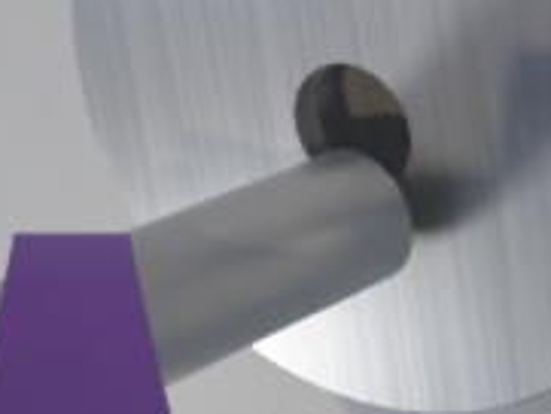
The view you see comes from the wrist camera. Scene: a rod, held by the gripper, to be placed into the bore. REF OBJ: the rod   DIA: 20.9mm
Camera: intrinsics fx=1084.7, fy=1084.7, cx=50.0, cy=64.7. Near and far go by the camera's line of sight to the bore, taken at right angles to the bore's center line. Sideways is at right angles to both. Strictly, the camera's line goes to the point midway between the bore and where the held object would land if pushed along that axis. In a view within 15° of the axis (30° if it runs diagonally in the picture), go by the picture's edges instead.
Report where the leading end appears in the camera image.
(357, 214)

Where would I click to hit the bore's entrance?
(349, 128)

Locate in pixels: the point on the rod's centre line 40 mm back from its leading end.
(153, 303)

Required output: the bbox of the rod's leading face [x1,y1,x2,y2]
[307, 149, 412, 279]

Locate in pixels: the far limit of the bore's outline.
(306, 154)

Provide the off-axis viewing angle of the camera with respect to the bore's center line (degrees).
39.8°

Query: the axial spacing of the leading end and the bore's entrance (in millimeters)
5 mm

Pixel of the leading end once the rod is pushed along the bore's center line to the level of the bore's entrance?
(375, 203)

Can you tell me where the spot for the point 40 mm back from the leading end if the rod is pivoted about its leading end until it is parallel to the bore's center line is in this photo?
(183, 322)

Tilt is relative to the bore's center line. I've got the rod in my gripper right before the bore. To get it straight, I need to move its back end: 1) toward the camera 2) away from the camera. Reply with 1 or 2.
1

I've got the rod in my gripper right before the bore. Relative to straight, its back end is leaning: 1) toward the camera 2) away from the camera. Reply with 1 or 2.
2

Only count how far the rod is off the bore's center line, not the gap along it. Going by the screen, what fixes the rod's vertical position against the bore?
Bring it higher

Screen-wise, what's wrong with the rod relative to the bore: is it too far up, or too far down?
It's too far down on the screen.

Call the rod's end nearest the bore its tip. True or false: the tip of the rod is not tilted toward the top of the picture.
True

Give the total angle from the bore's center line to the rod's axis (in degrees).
8.2°
